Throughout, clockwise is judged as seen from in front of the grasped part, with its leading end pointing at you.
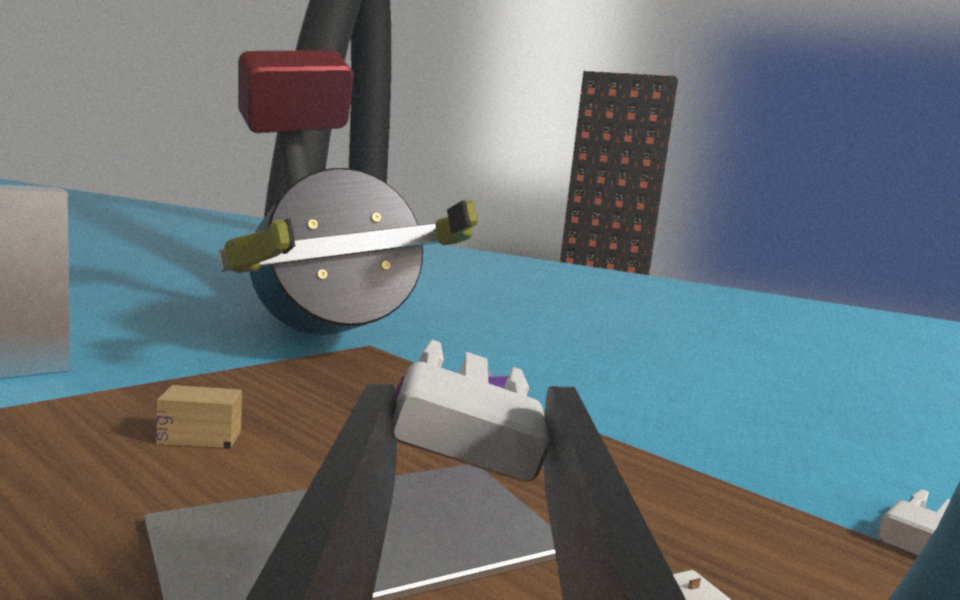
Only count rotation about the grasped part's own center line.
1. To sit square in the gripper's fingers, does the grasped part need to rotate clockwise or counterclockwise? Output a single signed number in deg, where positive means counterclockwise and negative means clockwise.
-19
